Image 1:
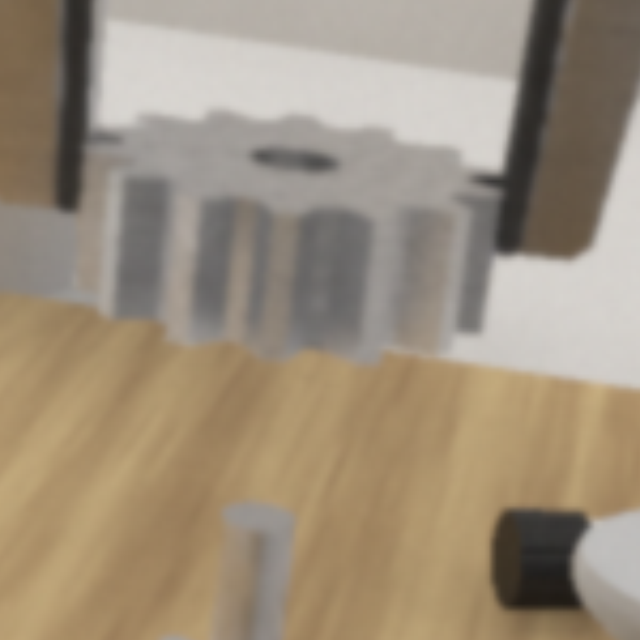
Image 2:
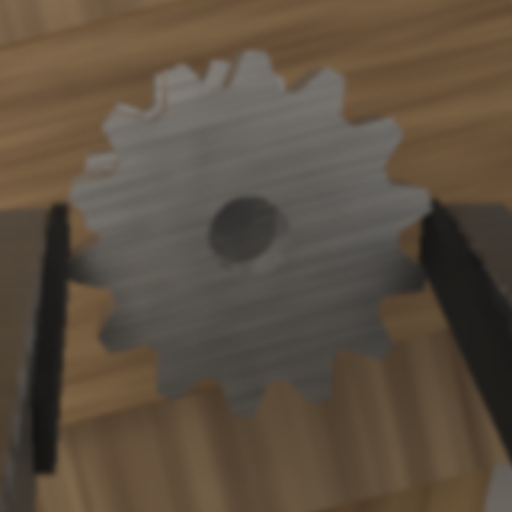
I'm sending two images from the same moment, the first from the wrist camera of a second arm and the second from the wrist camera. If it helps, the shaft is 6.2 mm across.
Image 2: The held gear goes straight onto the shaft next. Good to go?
Yes. It's lined up and straight, so slide it straight on.
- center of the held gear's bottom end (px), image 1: (280, 295)
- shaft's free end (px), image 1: (259, 516)
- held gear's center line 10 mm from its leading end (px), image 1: (293, 175)
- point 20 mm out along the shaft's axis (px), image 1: (283, 288)
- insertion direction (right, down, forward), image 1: [-0.10, 0.92, 0.38]
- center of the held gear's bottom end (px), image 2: (239, 224)
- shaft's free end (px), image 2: (227, 209)
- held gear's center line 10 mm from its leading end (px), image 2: (248, 235)
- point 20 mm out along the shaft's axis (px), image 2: (241, 226)
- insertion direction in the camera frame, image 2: [-0.01, -0.11, 0.99]
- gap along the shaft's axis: 19 mm
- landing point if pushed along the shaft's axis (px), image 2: (225, 207)
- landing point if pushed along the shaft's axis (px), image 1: (257, 515)
